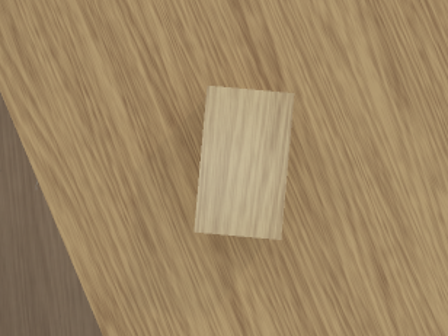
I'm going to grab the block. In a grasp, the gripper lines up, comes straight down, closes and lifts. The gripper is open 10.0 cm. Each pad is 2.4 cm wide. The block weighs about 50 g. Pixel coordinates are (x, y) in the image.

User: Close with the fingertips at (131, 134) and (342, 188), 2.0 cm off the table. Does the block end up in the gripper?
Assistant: Yes
